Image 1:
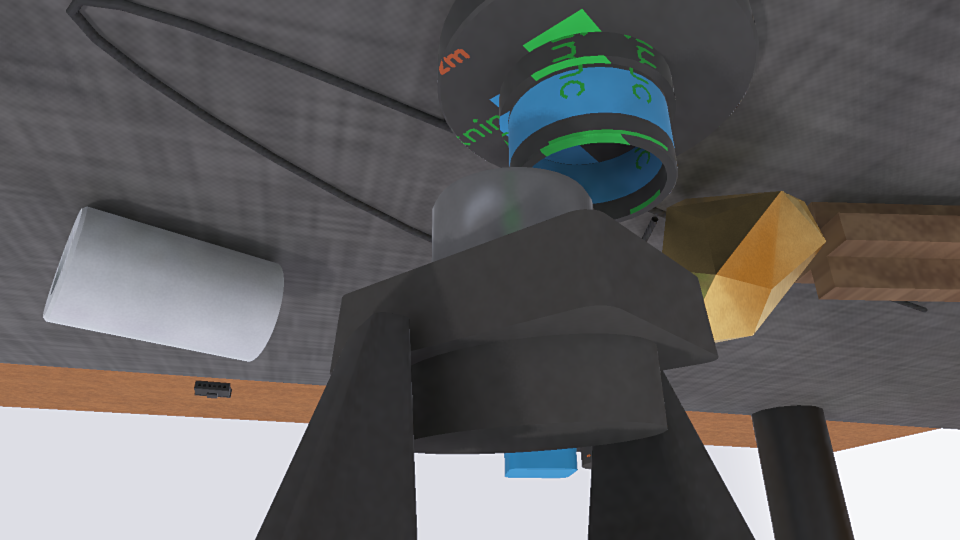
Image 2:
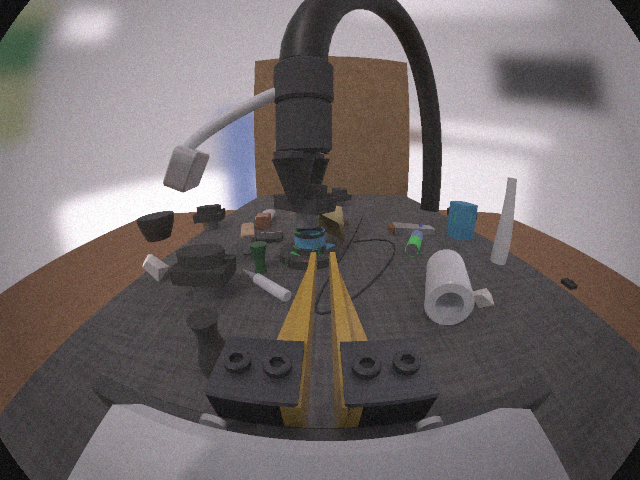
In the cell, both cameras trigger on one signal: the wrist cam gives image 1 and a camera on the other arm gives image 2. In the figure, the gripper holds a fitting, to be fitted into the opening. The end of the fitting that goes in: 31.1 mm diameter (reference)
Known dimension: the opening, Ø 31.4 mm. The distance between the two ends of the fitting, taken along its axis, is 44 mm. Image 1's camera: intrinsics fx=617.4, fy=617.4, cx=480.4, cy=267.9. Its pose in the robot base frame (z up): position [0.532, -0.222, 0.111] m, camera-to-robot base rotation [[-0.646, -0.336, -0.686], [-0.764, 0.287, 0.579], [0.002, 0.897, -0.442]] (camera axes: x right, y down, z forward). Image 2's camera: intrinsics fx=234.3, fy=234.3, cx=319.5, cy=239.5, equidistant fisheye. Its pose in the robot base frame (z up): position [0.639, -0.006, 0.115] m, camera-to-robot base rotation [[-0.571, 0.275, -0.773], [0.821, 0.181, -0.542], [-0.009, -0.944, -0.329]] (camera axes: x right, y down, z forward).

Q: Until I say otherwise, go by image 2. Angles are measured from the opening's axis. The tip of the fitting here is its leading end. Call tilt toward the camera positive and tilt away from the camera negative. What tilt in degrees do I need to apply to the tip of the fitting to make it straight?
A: -2°

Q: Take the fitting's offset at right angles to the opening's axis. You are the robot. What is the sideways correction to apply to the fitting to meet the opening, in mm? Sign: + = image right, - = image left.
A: +6 mm

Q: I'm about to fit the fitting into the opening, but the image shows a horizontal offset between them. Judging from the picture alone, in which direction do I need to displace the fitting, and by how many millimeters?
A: Right, 6 mm.

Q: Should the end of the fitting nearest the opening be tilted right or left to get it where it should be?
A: right

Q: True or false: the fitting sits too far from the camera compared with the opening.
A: False

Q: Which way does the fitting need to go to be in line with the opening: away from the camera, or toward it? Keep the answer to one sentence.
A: It needs to go away from the camera.
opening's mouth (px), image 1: [592, 187]
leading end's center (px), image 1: [511, 207]
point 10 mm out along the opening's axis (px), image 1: [596, 227]
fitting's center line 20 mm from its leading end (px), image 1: [515, 303]
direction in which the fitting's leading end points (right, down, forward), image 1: [-0.02, -0.92, 0.38]
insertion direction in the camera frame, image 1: [0.00, -0.90, 0.44]
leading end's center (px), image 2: [304, 225]
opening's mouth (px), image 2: [309, 229]
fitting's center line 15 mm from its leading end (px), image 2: [304, 211]
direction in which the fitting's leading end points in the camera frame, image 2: [-0.05, 0.95, 0.30]
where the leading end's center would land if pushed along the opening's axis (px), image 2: [304, 235]
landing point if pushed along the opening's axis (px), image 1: [510, 160]
